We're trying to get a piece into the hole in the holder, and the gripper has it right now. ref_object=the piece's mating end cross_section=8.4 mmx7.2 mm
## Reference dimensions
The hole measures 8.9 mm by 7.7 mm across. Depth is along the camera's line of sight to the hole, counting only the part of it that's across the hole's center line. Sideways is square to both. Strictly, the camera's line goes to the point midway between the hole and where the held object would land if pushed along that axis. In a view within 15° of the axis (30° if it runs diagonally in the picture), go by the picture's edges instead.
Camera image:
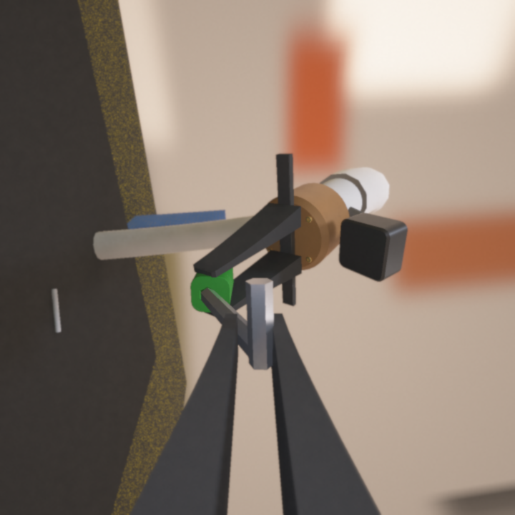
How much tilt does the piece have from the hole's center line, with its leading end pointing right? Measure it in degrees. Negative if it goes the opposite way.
-19.3
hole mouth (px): (207, 294)
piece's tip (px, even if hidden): (207, 295)
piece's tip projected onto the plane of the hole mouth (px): (210, 286)
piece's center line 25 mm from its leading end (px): (221, 310)
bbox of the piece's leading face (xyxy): [201, 288, 213, 301]
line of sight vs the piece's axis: 21.9°
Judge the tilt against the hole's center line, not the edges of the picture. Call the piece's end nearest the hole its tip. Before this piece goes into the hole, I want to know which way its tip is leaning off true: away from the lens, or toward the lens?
Away from the lens
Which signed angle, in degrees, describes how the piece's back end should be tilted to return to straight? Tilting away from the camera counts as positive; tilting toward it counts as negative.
+15.7°
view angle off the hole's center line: 26.2°
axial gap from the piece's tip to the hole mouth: 11.3 mm
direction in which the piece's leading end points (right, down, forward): [-0.40, -0.16, 0.90]
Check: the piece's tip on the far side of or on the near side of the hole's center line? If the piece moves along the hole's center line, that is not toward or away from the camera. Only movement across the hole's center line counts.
near side
